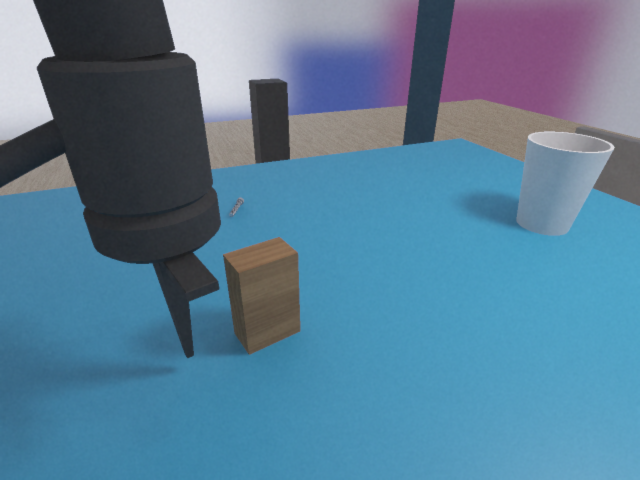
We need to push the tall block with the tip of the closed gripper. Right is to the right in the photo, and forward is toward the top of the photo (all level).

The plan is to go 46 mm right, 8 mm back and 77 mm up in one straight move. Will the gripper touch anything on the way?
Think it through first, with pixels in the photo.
Path of the gripper's tip: [189, 355] to [242, 271]
Height above the table: 14 mm to 91 mm
Nothing is in the way.
Answer: No
